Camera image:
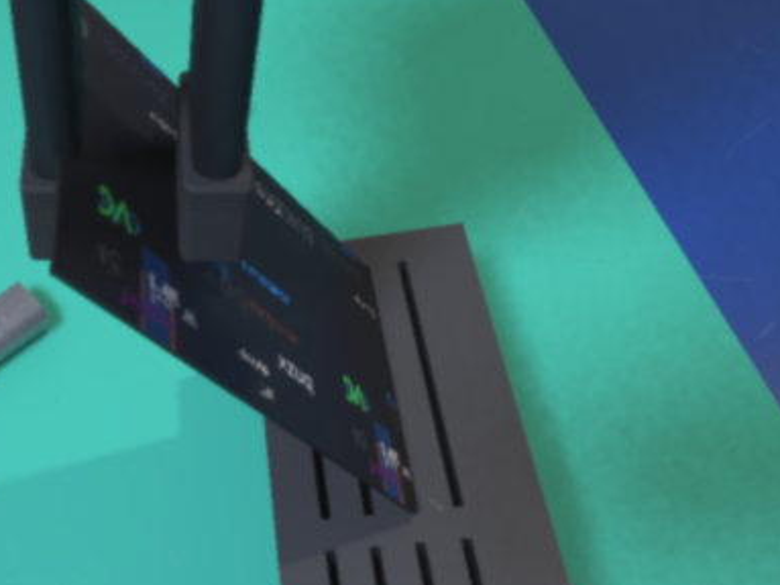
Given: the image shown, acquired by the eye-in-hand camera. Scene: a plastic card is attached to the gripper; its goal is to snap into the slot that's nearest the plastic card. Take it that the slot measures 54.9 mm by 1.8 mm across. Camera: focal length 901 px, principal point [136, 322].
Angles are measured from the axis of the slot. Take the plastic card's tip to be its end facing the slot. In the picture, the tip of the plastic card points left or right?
right

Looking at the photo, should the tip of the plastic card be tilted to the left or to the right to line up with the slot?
To the left.

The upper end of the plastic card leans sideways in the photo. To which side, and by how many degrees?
Left, 28°

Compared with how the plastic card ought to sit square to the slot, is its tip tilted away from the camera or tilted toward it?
Away from the camera

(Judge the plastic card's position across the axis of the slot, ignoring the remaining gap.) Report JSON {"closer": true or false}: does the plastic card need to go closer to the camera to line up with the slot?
{"closer": false}

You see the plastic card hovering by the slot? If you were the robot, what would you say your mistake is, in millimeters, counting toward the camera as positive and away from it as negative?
+2 mm
